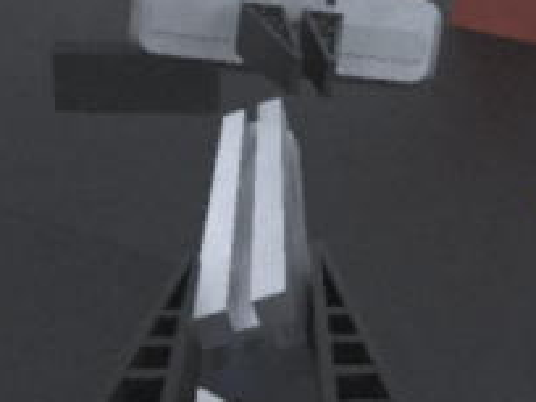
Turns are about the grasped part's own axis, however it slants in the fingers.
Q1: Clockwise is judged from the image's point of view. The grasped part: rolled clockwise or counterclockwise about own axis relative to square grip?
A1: counterclockwise
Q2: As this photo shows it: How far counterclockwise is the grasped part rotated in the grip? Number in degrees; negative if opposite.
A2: +19
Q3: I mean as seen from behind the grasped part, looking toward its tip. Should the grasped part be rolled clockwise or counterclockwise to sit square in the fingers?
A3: clockwise
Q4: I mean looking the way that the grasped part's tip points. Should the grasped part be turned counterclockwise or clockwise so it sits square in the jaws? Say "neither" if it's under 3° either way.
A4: clockwise
